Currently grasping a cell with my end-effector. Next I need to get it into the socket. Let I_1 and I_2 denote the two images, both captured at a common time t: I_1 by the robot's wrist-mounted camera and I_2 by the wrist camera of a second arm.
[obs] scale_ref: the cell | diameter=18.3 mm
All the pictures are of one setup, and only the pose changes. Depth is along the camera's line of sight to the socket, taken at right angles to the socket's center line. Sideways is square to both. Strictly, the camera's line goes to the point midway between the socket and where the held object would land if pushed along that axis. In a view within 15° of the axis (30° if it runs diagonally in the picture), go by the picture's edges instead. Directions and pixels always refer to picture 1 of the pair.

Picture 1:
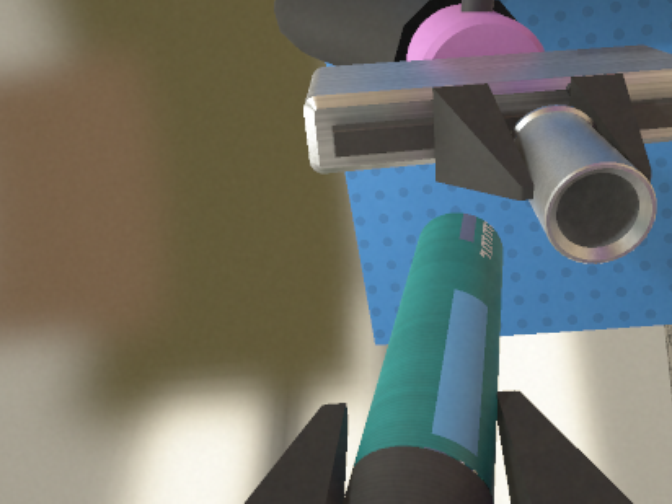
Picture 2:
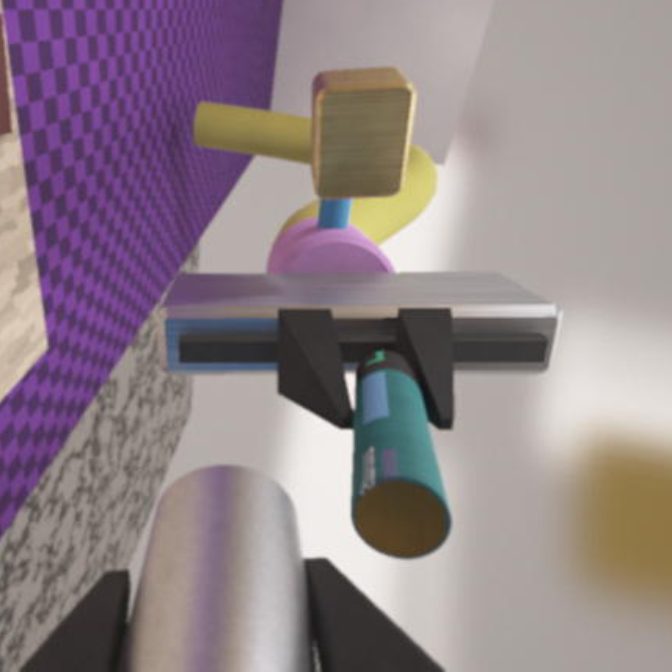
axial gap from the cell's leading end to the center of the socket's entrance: 4.5 mm

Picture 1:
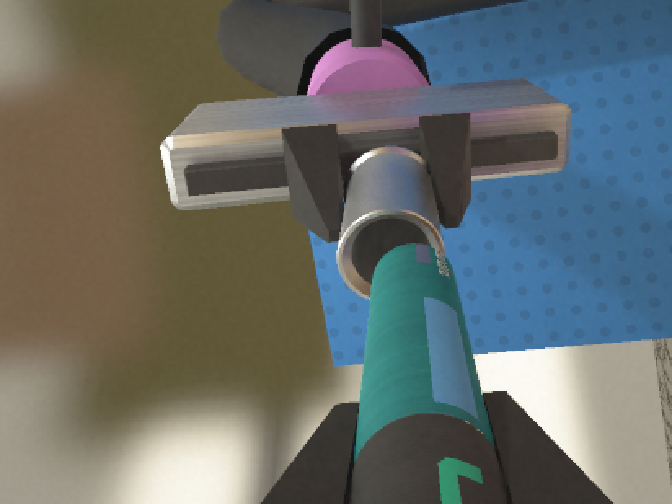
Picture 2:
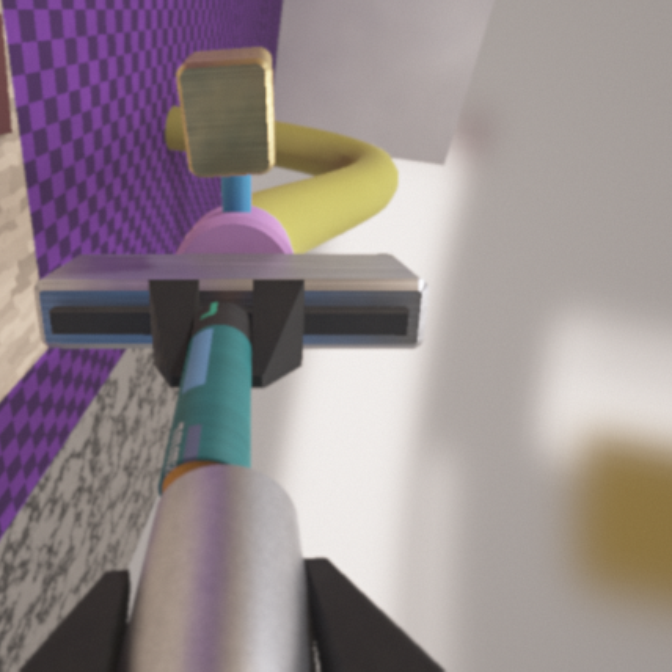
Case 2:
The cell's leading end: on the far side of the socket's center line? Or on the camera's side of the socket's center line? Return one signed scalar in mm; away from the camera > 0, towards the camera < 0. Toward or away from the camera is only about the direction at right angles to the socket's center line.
0.7
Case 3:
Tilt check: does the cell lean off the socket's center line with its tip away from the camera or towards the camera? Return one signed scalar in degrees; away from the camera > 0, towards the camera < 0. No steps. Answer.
7
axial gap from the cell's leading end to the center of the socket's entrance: 8.7 mm

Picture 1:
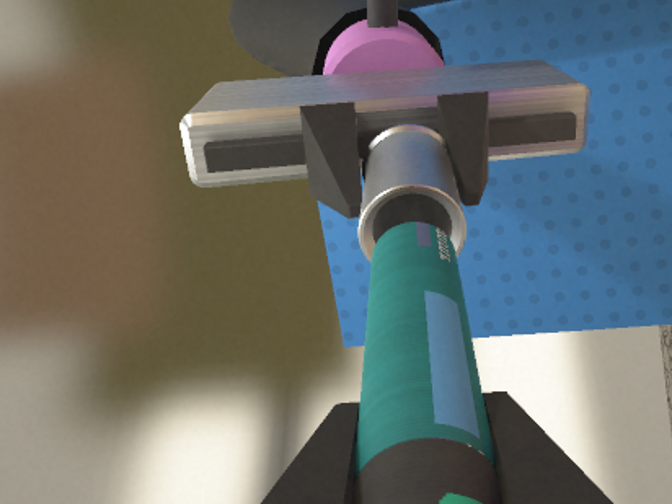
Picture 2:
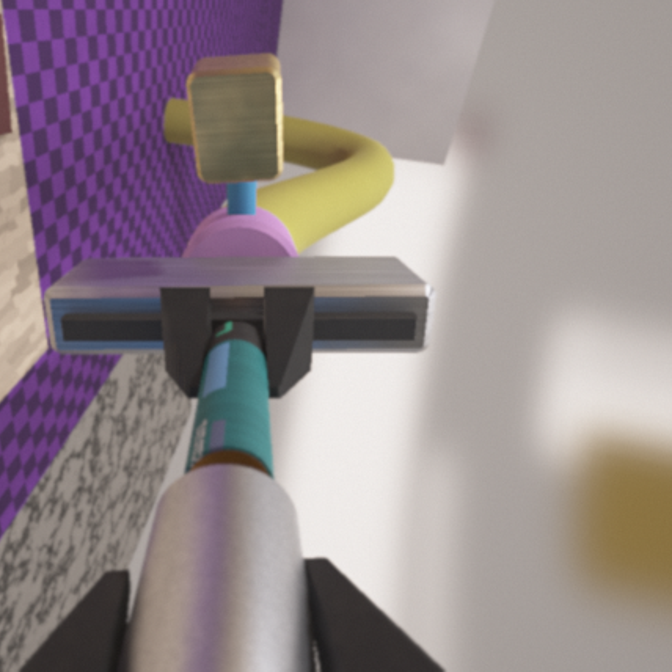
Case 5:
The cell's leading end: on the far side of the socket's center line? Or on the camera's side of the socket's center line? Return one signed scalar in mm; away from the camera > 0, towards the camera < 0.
0.0
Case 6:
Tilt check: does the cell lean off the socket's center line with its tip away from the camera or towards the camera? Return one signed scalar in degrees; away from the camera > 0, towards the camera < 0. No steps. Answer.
0
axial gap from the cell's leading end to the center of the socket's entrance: 9.9 mm

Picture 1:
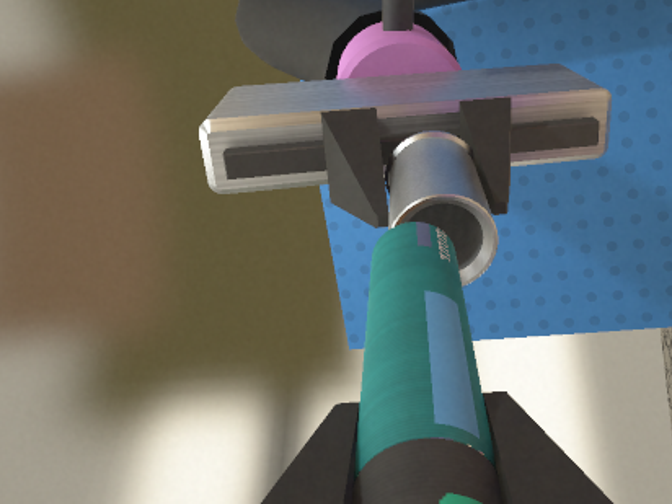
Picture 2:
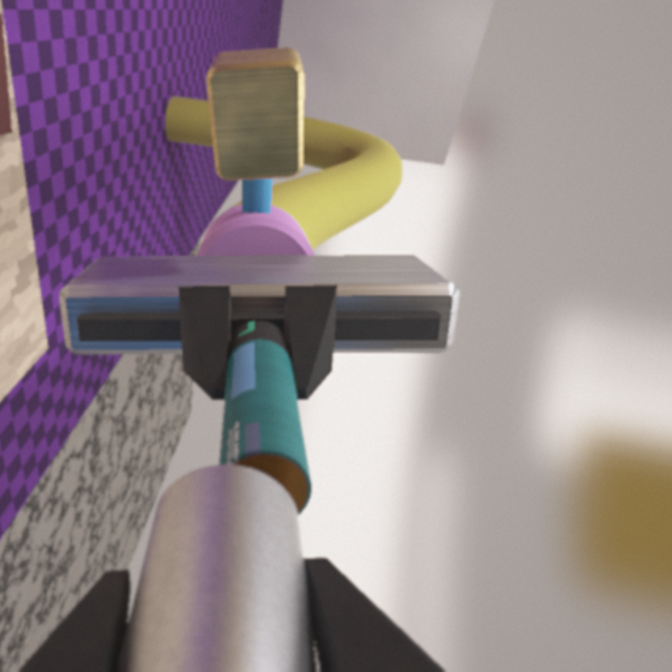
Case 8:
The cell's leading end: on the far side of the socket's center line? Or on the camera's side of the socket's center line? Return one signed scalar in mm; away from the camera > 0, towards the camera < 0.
-1.7
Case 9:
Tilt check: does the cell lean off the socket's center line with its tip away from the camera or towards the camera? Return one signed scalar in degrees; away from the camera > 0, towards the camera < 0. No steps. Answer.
0
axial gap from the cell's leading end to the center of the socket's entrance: 6.8 mm
